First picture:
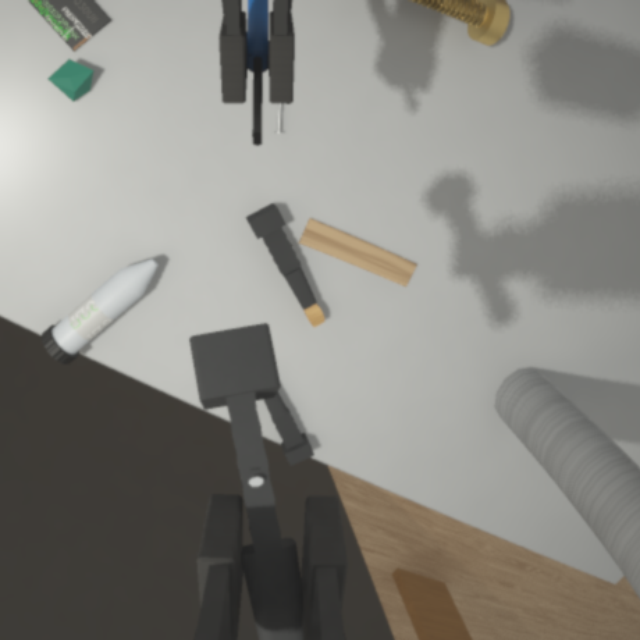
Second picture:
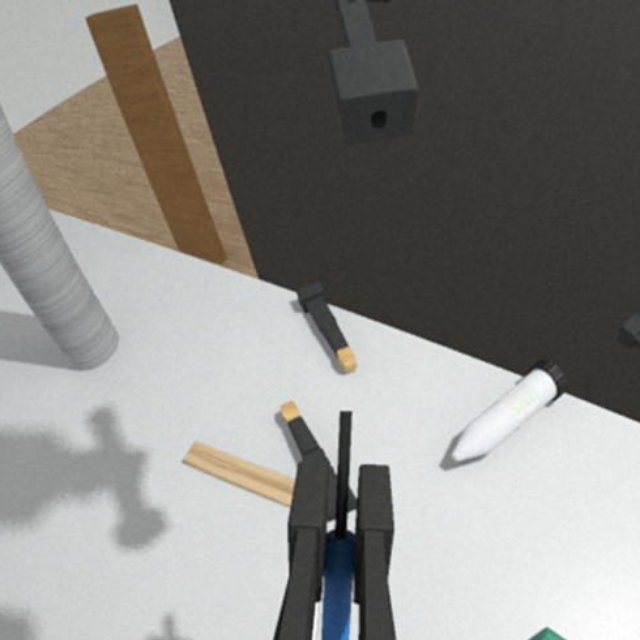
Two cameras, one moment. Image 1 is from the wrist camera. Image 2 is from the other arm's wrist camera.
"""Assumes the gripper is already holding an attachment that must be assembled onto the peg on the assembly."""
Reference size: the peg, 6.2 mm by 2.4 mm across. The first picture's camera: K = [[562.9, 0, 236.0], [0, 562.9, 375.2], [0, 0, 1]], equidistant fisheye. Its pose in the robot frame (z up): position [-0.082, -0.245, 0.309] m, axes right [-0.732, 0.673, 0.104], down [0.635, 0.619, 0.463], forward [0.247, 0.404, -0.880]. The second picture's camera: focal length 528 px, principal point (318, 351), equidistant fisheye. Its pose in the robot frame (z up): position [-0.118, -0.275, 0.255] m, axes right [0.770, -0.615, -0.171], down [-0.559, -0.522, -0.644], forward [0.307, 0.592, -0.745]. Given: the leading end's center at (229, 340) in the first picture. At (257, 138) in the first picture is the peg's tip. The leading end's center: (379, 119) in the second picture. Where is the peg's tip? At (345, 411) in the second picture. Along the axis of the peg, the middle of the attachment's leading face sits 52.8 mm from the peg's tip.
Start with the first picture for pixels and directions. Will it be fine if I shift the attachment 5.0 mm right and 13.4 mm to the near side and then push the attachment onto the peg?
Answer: Not yet. That move goes the wrong way. Swing the attachment's back end 12° left, pivoting on its leading end. Turn it 3° counterclockwise, as seen from its back end. Move the attachment 5.0 mm right and 13.4 mm to the far side. Then push it straight on.
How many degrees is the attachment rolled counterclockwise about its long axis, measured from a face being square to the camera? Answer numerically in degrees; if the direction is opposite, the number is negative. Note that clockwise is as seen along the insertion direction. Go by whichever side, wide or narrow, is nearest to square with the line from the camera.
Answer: -2
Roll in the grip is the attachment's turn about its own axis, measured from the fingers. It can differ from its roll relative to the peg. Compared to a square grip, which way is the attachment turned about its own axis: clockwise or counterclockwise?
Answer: clockwise
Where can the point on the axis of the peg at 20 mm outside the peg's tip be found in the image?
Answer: (256, 212)
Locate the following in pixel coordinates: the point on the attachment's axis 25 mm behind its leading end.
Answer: (253, 474)
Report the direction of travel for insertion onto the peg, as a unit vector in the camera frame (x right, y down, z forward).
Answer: [0.02, -0.99, 0.17]
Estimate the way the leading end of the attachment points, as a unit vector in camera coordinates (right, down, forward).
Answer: [-0.18, -0.97, 0.15]
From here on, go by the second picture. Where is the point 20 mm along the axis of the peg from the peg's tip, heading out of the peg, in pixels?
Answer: (349, 306)
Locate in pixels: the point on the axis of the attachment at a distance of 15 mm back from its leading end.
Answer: (362, 55)
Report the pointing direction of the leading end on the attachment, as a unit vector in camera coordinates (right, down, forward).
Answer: [0.16, 0.98, -0.08]
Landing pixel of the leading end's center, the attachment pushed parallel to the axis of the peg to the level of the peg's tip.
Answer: (373, 417)
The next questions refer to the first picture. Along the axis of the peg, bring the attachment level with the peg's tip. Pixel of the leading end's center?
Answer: (236, 105)
